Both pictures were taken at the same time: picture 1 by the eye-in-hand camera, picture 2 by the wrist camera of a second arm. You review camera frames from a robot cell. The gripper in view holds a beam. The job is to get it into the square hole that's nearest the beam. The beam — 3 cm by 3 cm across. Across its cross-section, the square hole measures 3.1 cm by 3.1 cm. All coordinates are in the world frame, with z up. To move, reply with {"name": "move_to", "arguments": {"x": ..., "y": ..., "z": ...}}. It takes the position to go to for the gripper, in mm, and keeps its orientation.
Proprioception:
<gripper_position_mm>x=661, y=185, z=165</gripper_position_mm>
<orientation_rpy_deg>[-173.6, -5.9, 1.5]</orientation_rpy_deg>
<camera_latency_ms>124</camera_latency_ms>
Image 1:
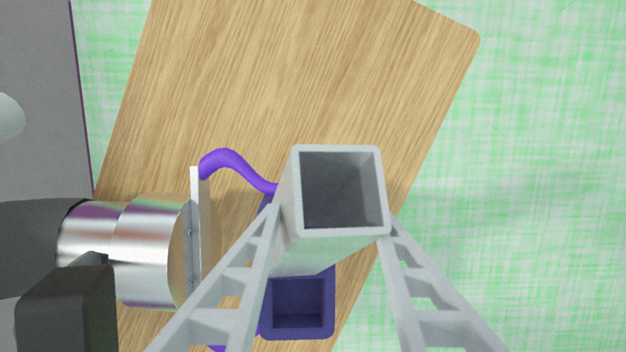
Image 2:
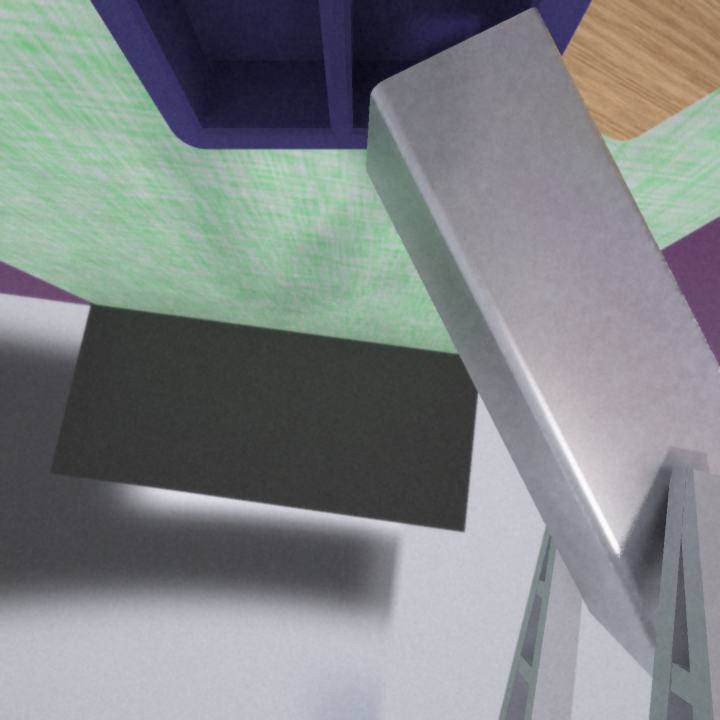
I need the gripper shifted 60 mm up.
{"name": "move_to", "arguments": {"x": 661, "y": 185, "z": 225}}
